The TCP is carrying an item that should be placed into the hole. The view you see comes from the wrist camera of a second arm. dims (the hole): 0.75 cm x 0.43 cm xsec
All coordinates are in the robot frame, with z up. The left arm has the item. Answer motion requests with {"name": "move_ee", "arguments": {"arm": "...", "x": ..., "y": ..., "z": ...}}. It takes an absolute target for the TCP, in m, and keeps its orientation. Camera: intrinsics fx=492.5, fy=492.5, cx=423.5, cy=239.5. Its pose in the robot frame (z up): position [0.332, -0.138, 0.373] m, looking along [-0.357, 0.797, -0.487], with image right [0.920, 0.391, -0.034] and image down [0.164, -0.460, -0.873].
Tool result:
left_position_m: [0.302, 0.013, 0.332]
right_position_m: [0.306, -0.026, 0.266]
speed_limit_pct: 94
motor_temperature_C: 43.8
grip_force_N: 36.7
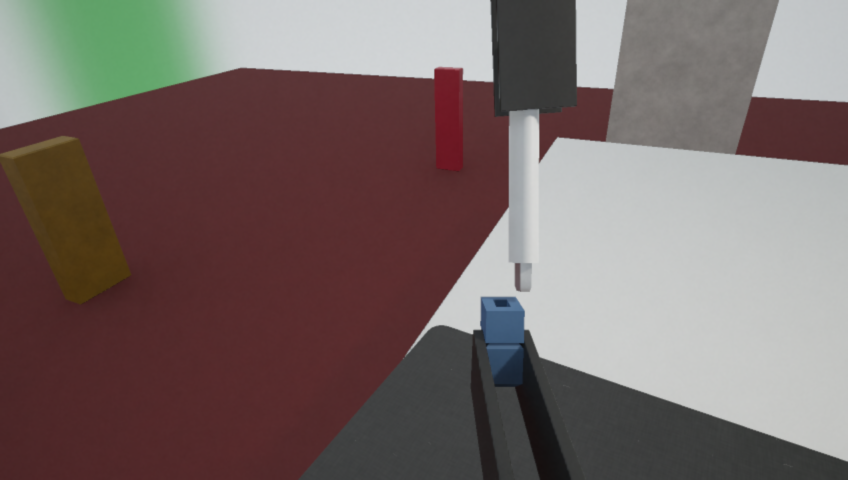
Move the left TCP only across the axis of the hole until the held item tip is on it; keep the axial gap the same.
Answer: {"name": "move_ee", "arguments": {"arm": "left", "x": 0.297, "y": 0.009, "z": 0.333}}
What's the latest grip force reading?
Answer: 36.7 N
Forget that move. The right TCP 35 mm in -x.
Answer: {"name": "move_ee", "arguments": {"arm": "right", "x": 0.271, "y": -0.026, "z": 0.266}}
